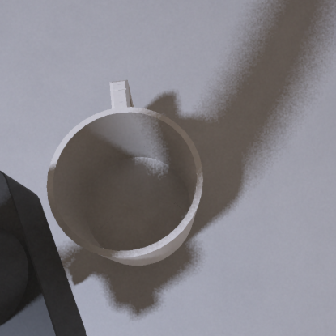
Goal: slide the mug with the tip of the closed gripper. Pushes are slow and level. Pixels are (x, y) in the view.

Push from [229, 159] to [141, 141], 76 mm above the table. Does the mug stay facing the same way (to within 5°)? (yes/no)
no
